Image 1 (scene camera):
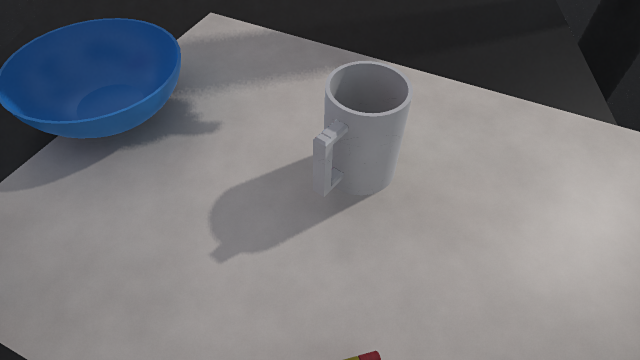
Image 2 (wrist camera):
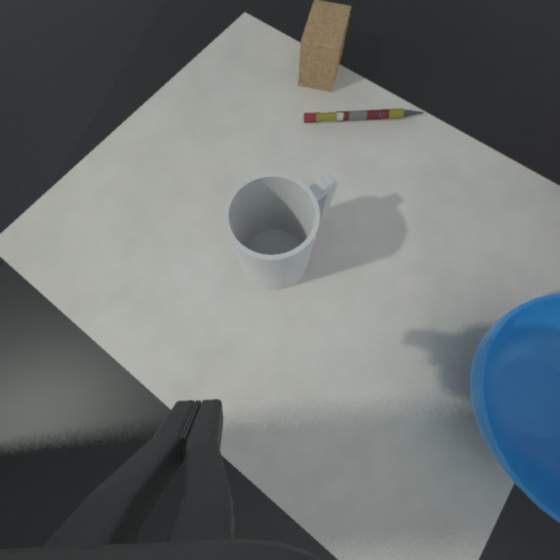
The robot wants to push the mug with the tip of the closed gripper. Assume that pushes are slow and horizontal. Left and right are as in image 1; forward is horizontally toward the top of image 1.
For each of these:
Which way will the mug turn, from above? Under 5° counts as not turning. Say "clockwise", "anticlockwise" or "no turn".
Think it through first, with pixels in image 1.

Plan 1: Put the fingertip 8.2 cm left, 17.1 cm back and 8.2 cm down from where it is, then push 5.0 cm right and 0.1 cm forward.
Center of mass: (358, 139)
Path: (265, 158) to (330, 158)
Looking along the push, its line passes 4.1 cm right of the center of mass.
Pushing on the right turns it counterclockwise.
Answer: anticlockwise
